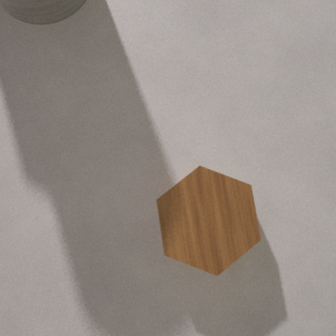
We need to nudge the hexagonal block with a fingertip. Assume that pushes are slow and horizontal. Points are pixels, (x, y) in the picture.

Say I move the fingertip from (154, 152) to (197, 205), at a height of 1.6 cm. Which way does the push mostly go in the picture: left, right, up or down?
down

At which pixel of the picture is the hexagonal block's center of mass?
(208, 221)

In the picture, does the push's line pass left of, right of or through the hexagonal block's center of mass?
Through it

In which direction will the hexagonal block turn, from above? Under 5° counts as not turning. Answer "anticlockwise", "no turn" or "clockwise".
no turn
